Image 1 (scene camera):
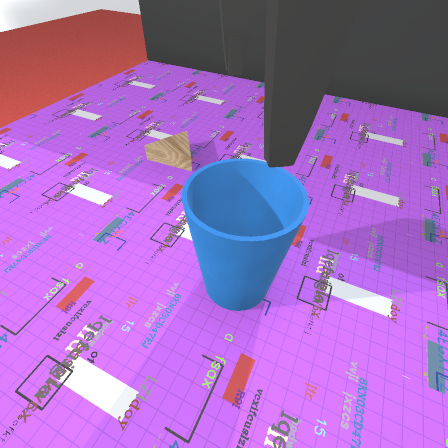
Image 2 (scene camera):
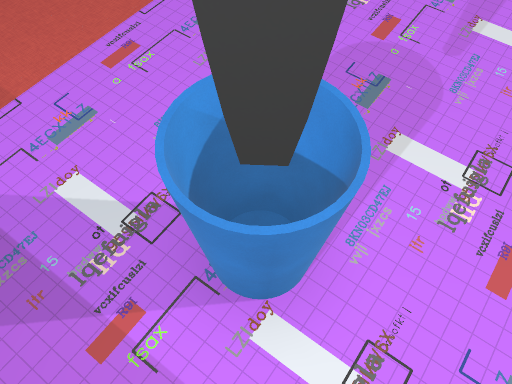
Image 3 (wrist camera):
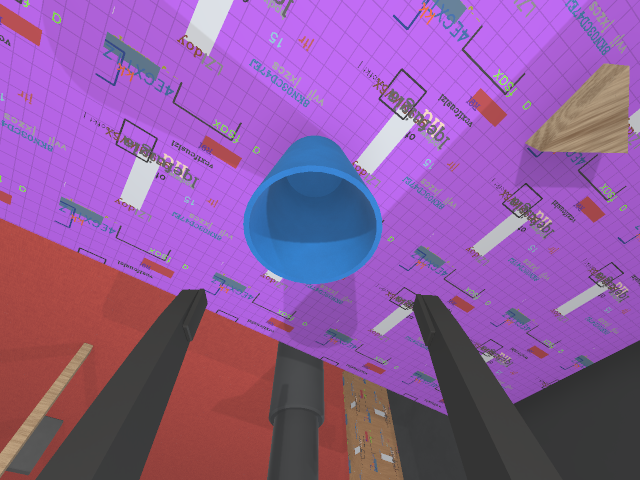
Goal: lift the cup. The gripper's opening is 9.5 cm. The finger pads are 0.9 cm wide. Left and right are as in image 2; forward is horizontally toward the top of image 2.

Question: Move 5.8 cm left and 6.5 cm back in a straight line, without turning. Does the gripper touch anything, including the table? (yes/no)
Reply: no
